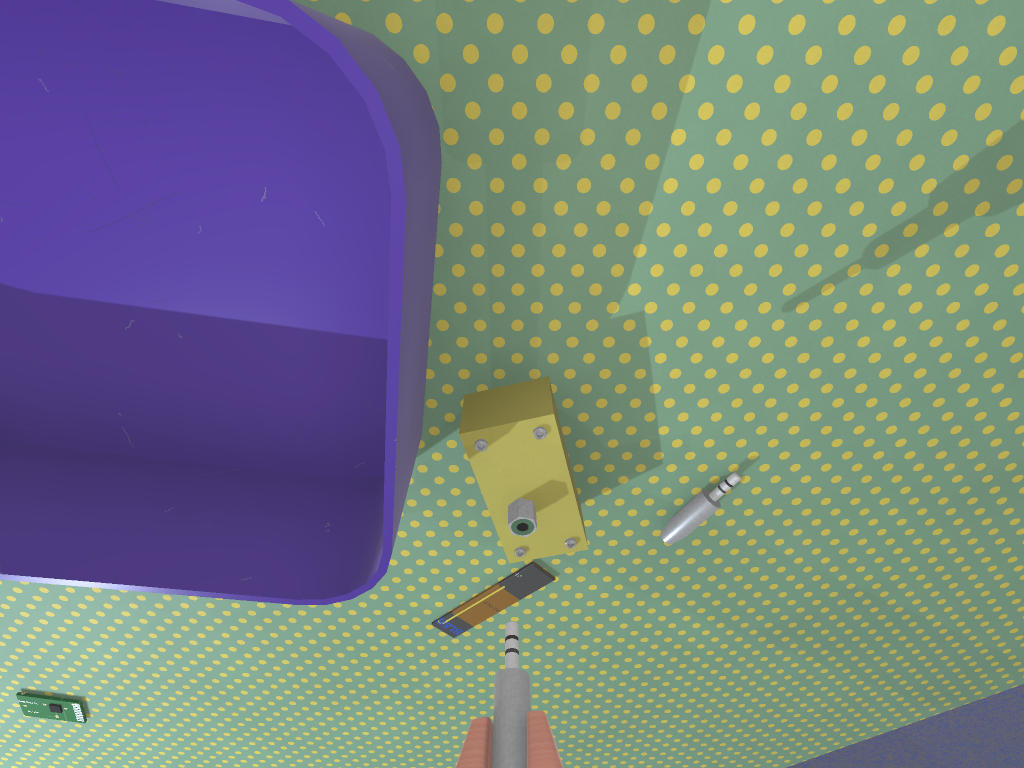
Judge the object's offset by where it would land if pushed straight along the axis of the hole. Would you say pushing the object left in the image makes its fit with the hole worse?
Yes
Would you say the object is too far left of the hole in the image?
Yes
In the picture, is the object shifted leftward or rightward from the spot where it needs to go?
It's shifted leftward.
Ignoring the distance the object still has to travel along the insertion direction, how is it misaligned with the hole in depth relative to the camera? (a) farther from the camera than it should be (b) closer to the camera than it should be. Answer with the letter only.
a
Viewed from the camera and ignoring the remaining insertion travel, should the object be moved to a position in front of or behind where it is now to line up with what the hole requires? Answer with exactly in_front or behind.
in_front
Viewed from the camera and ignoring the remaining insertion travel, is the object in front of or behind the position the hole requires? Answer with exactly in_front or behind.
behind
